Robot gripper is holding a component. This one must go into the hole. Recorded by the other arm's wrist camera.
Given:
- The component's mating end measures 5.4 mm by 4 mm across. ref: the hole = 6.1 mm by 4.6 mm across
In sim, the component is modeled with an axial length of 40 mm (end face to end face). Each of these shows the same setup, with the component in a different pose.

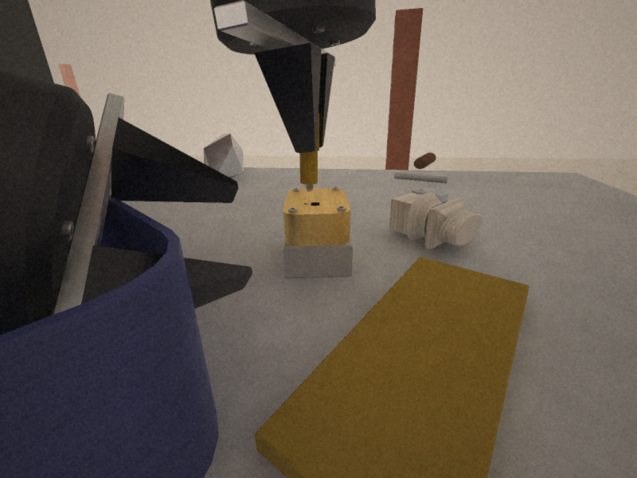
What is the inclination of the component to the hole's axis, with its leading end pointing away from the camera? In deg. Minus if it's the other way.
0.3
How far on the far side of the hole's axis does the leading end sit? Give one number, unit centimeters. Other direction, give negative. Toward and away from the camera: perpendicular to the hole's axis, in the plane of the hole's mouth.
-0.78
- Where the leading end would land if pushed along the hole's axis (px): (309, 208)
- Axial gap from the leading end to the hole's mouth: 1.02 cm

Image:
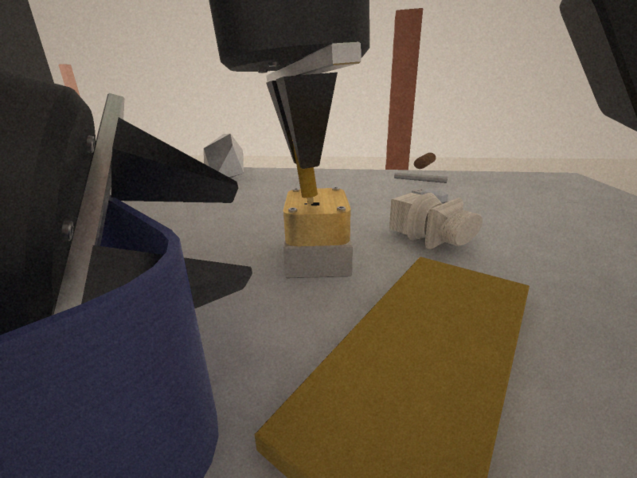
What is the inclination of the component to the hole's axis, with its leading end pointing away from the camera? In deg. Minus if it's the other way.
-0.2
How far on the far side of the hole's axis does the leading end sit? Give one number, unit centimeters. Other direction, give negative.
-0.11
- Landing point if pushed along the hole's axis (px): (311, 204)
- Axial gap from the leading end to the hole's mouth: 0.10 cm

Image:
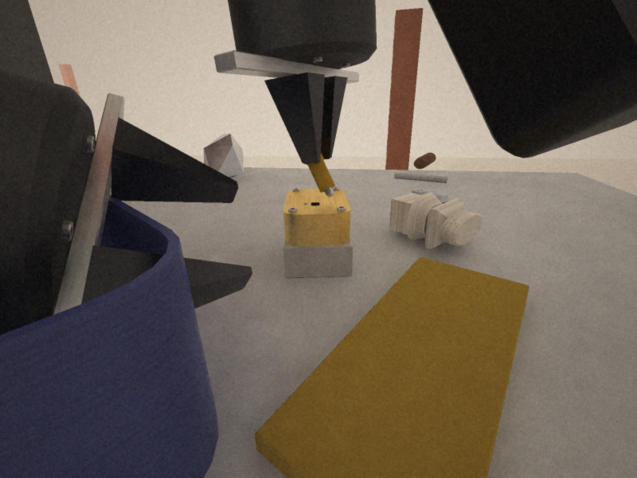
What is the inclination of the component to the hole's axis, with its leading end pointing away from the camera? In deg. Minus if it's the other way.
-25.3
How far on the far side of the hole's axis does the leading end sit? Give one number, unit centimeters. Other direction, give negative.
-0.05
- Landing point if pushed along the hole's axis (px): (331, 203)
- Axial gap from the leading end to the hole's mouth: 0.46 cm

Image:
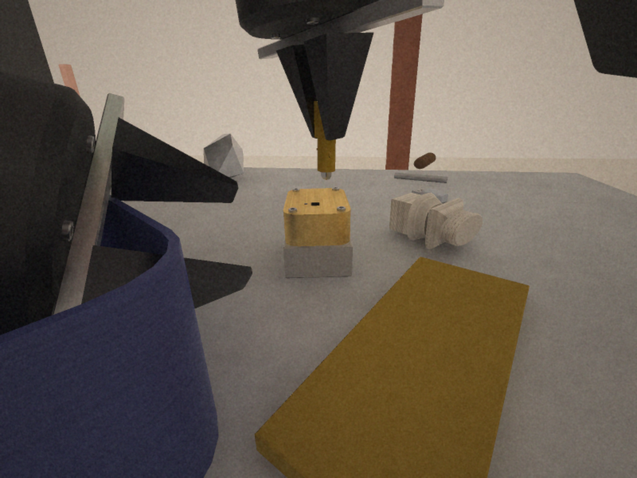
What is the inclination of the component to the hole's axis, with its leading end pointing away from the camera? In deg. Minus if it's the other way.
1.4
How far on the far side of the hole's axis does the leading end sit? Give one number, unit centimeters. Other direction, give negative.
-0.33
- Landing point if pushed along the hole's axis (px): (326, 205)
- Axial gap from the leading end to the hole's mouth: 1.54 cm

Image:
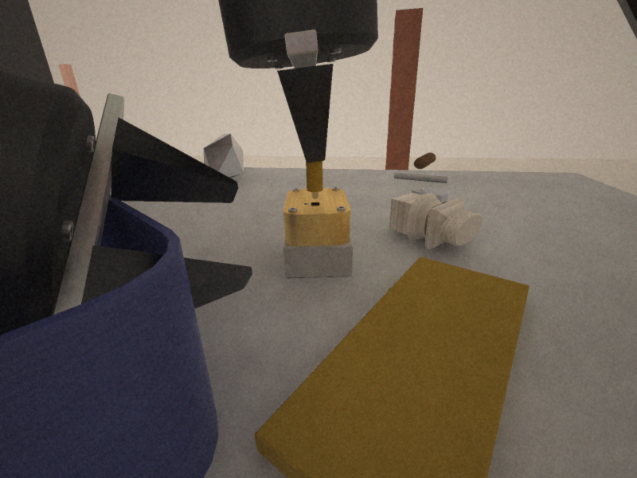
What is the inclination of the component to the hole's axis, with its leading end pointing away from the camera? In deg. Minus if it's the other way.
0.0
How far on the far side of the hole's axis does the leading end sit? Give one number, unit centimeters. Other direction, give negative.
0.00
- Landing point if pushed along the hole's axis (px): (315, 204)
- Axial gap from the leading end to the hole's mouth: 0.38 cm

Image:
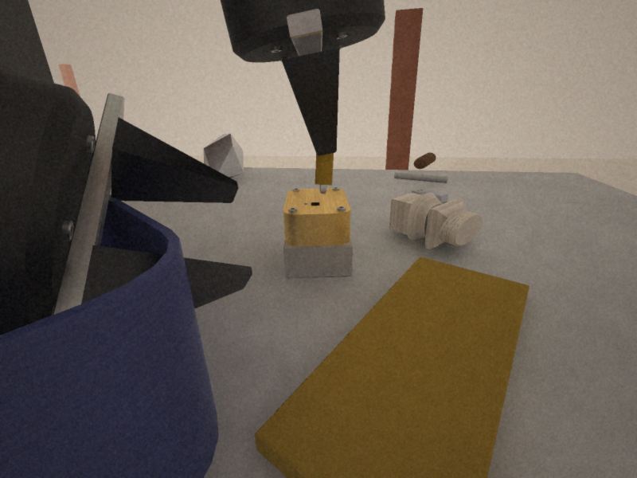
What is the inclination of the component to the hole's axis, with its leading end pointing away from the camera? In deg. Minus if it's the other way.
-14.1
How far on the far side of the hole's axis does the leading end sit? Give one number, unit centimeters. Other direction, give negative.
-1.08
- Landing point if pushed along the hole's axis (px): (323, 209)
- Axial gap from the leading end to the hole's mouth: 0.92 cm

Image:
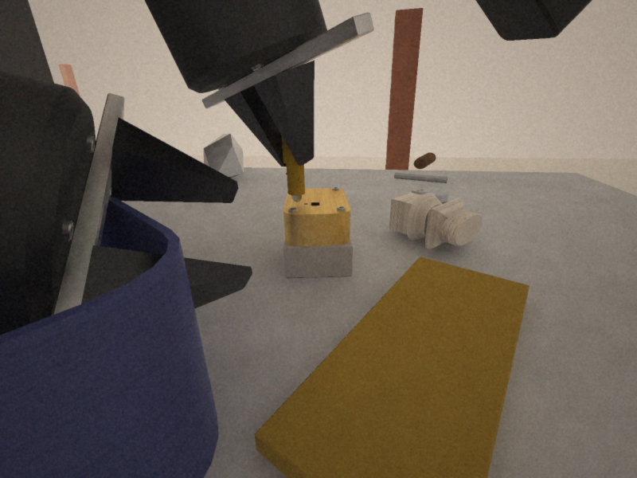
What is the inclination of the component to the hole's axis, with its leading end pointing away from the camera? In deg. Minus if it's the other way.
-0.4
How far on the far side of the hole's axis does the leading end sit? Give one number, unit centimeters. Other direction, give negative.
0.09
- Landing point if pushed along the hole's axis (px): (297, 204)
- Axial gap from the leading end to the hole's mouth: 0.18 cm

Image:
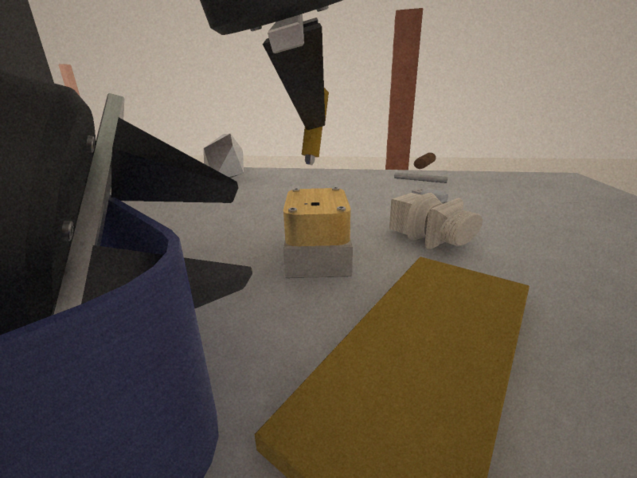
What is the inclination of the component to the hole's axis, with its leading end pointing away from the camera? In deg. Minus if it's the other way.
-17.7
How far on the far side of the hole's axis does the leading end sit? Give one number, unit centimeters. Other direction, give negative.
-0.43
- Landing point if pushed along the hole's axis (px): (310, 206)
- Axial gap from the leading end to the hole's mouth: 2.38 cm
